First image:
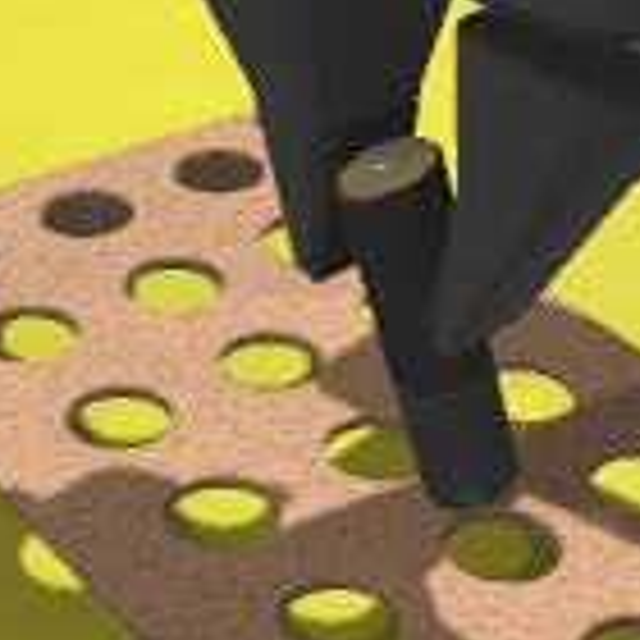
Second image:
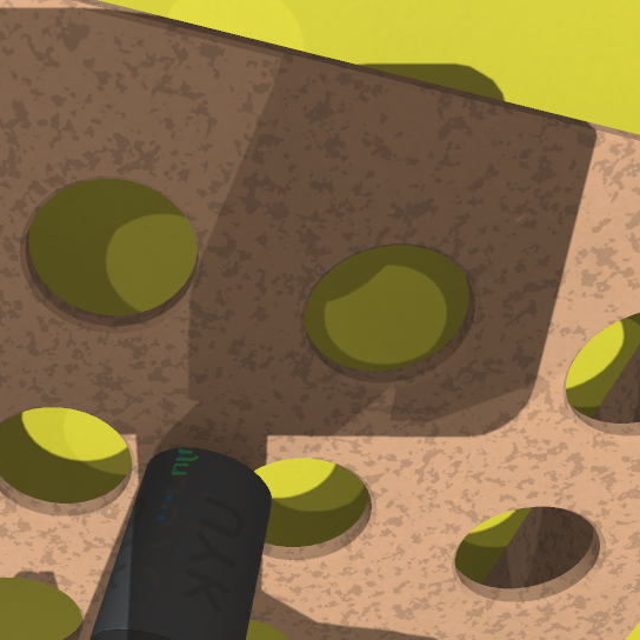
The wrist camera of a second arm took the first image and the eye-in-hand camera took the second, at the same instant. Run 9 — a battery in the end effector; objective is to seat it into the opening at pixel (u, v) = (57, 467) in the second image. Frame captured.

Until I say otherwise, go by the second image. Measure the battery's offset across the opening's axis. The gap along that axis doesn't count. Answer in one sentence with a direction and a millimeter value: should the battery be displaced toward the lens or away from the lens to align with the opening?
It should be displaced 1 mm away from the lens.
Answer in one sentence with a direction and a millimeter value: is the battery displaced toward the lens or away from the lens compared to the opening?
It is displaced 1 mm toward the lens.
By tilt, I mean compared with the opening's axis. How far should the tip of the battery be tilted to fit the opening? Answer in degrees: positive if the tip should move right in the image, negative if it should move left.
-14°
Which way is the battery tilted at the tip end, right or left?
Right
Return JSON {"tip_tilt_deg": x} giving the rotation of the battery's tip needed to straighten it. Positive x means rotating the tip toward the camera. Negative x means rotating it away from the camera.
{"tip_tilt_deg": -13}
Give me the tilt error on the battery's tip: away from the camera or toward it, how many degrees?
Toward the camera, 13°
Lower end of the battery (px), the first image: [472, 479]
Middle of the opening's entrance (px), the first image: [379, 446]
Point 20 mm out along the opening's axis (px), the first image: [390, 328]
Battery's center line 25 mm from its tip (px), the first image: [432, 333]
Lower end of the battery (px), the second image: [208, 484]
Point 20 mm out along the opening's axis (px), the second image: [30, 627]
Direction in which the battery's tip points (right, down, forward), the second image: [0.28, -0.64, 0.72]
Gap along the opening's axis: 2 mm
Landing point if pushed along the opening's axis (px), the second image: [208, 469]
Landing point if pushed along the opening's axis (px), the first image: [470, 491]
